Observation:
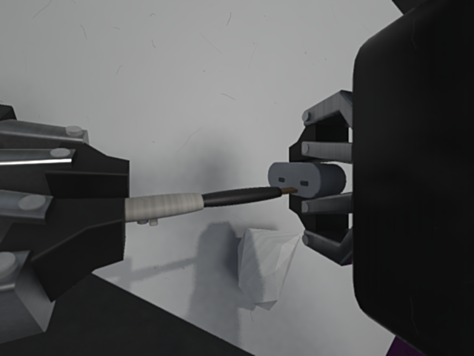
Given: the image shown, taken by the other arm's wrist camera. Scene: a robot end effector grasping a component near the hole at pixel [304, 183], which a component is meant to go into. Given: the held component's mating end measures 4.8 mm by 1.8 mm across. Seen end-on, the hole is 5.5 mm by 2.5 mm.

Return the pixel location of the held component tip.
(294, 189)
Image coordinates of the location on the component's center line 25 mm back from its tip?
(249, 195)
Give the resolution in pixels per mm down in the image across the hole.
2.2
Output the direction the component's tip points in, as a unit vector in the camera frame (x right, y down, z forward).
[0.91, -0.07, 0.41]
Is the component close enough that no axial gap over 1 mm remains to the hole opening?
Yes
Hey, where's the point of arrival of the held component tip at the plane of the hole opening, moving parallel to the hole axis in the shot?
(295, 189)
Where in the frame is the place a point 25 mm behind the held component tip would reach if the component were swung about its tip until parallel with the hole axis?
(250, 191)
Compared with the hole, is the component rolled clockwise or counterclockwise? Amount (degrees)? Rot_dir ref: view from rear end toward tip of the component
Can't tell exactly from this view: probably between 21° clockwise and 10° counterclockwise. A closer look or another angle would help.
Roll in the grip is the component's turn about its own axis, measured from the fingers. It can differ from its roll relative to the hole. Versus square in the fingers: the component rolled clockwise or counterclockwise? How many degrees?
Can't tell exactly from this view: somewhere between 2° counterclockwise and 34° counterclockwise. I'd look again from closer, or from another side.
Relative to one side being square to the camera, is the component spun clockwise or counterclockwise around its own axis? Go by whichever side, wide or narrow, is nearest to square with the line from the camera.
Clockwise
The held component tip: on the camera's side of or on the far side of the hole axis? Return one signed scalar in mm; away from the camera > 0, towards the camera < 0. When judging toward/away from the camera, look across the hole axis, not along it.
6
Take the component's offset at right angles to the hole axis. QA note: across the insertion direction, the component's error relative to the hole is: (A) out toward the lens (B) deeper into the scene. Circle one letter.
B
